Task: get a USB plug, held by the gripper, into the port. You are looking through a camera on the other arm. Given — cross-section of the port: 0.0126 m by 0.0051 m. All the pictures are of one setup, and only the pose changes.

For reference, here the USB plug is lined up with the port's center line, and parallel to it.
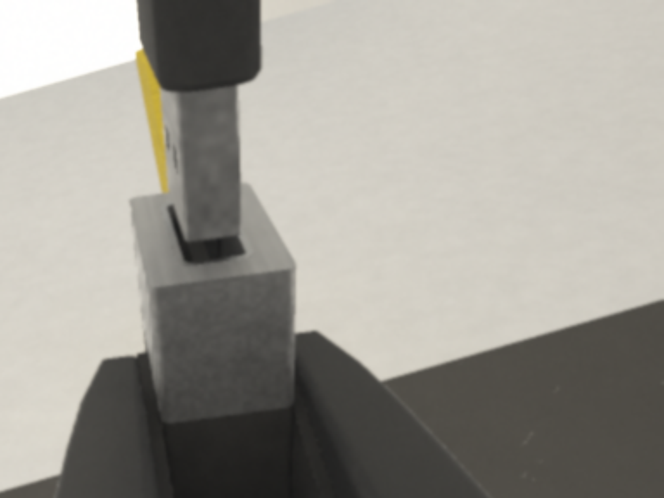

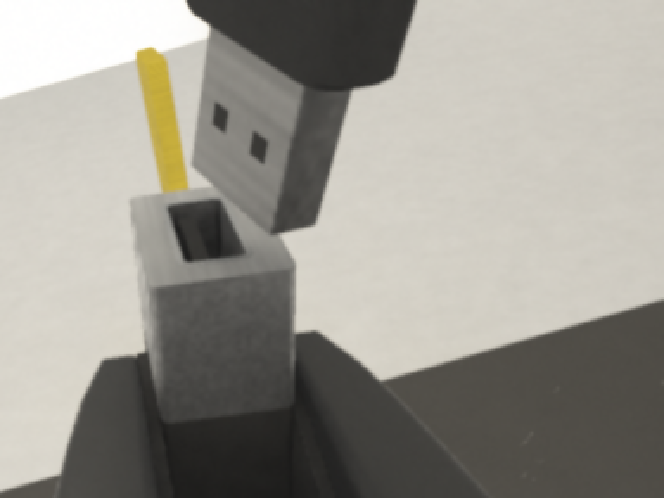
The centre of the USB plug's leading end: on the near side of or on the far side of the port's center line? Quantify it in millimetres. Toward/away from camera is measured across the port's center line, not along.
1.5 mm to the near side
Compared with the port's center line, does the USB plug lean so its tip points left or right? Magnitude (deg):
10.7° left
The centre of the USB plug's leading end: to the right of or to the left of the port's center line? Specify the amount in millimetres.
3.9 mm right
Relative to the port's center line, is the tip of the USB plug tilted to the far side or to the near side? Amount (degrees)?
7.3° to the far side
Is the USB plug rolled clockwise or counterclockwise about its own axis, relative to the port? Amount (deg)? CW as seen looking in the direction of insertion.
22.8° counterclockwise

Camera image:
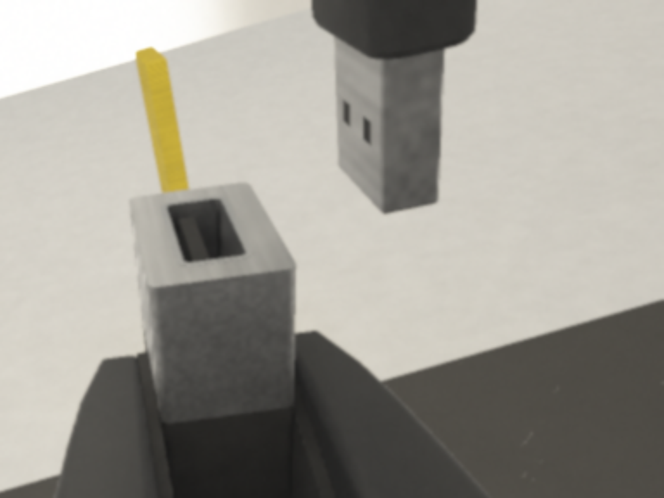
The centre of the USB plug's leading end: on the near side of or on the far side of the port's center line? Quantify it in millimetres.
3.5 mm to the far side
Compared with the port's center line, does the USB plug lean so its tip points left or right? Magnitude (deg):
4.5° right
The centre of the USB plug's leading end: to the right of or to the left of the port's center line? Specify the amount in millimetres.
14.9 mm right
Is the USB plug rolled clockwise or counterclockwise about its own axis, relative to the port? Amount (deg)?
0.2° clockwise

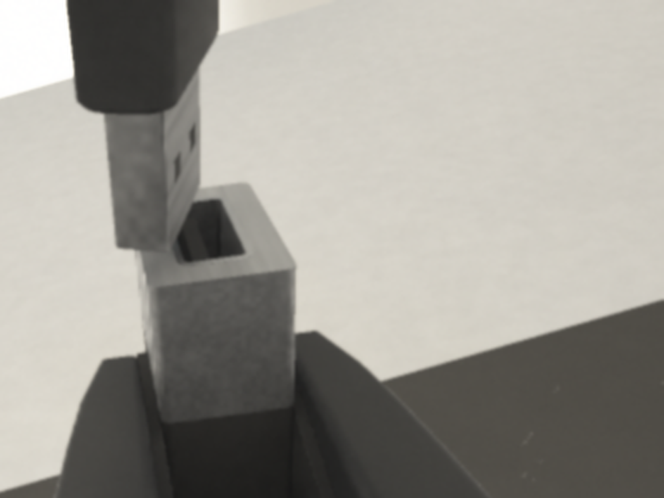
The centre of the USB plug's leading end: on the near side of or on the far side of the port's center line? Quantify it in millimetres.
0.6 mm to the near side
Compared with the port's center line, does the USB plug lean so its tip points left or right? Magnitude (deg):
2.2° left
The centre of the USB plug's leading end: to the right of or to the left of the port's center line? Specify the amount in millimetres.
3.6 mm left
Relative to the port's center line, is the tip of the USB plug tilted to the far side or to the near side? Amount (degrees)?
5.8° to the far side
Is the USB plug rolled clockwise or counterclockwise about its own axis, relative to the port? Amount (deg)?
20.9° clockwise

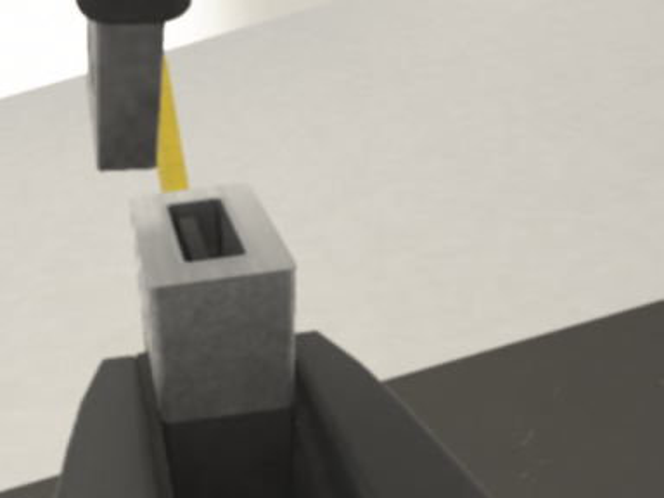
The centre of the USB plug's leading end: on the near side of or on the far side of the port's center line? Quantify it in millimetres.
0.9 mm to the near side
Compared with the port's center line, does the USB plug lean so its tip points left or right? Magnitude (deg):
7.5° left
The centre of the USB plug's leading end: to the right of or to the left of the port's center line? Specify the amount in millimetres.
6.1 mm left
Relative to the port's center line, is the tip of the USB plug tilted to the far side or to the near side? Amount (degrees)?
15.0° to the far side
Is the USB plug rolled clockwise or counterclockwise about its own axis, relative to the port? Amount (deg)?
0.4° counterclockwise
